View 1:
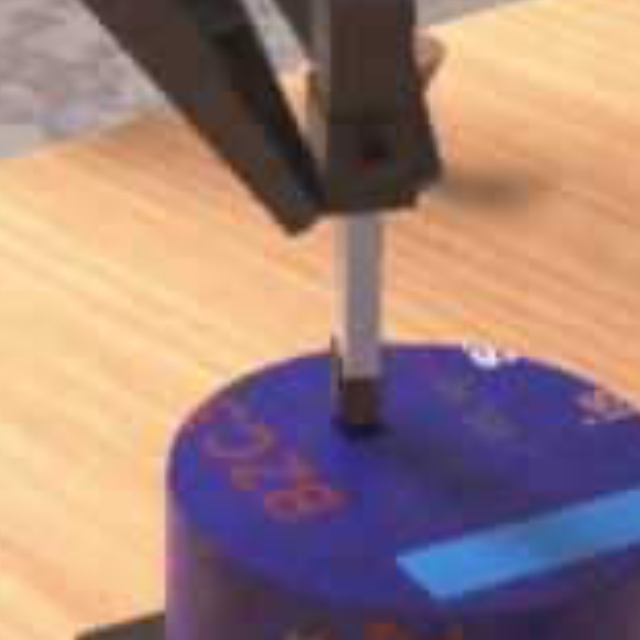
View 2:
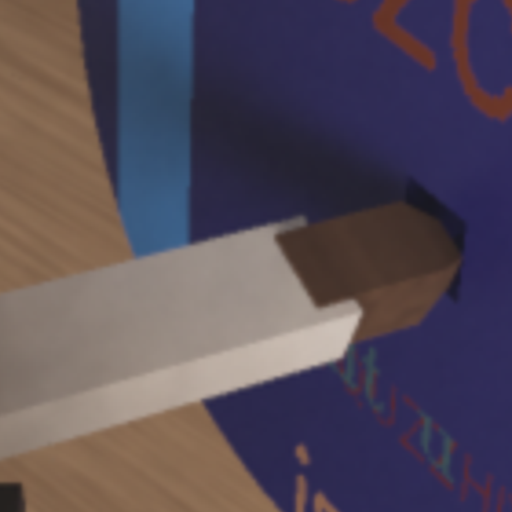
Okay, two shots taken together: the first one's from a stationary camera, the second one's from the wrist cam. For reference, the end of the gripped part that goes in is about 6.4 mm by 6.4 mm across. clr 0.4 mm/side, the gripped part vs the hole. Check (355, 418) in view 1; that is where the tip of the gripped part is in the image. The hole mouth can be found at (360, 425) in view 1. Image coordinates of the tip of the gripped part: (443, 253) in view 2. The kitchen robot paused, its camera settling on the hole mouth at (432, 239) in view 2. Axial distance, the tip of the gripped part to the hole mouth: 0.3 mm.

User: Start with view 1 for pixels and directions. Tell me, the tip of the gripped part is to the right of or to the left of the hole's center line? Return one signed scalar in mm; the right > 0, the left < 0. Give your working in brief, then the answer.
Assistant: Tip at (355, 418), hole at (360, 425)
Gap along the axis ≈ 0.3 mm
Pushed straight in, it lands at (355, 419)
Its miss has a component of 5.4 px to the left
Scale that way ≈ 6.77 px/mm
Offset = 5.4 / 6.77 = 0.8 mm
=> -0.8
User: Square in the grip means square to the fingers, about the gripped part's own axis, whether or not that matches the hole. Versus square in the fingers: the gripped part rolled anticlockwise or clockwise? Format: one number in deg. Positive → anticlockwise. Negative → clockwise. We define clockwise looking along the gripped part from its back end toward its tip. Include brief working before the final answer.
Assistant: Across its tip, its midline runs from (343, 419) to (366, 417)
Square in the fingers, that would run from (345, 422) to (364, 414)
So it's rolled about 27° clockwise
=> -27
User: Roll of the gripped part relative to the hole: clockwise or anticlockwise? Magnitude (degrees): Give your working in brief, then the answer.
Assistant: Across its tip, its midline runs from (343, 419) to (366, 417)
Matched to the hole, that would run from (345, 421) to (365, 415)
So it's rolled about 19° clockwise
=> Clockwise, 19°
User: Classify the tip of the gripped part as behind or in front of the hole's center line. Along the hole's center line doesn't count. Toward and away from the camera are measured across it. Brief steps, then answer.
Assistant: View 1: tip at (355, 418), hole at (360, 425)
View 2: tip at (443, 253), hole at (432, 239)
Let g be the gap along the axis, d the offset away from view 1's camera, and s the offset to the right in view 1
s ≈ -0.8 mm
In view 1 it looks 1.0 mm out along the axis: 0.86 g + 0.51 d = 1.0
In view 2 it looks 1.2 mm across the axis (down is positive): 0.96 d + 0.29 s = 1.2
Solving: g = 0.3 mm, d = 1.5 mm
=> Behind
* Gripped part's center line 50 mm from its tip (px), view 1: (361, 122)
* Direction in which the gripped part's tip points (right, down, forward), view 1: [0.04, 0.85, 0.53]
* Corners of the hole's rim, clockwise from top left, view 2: (407, 173), (466, 222), (457, 304), (400, 254)
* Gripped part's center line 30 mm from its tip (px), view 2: (59, 359)
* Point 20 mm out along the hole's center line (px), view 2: (193, 322)
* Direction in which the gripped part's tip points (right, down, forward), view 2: [0.80, -0.24, 0.55]
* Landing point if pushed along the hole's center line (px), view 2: (446, 252)
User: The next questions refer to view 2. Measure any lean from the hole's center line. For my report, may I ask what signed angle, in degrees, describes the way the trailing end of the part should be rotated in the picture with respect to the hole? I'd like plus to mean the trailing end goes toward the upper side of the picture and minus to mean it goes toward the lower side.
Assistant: -3°
